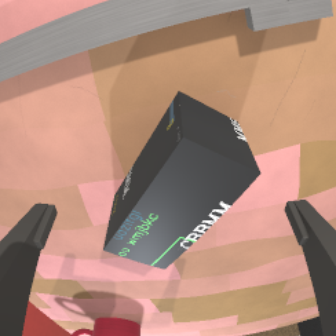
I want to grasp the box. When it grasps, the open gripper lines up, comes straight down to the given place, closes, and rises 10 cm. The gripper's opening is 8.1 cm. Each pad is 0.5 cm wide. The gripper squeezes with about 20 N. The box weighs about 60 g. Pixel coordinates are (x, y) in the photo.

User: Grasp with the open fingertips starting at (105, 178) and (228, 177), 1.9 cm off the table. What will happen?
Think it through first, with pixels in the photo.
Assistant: Way in: clear.
The fingers overlap it by 3.5 cm from their tips.
Width at the pads: 5.5 cm
Once gripped, the pads press on it about 20° from head-on.
Weight: about 60 g
Center of mass: (171, 188), 0.1 cm horizontally from the middle of where it's gripped
The pads can hold that.
Answer: It's held firmly, and lifts cleanly.
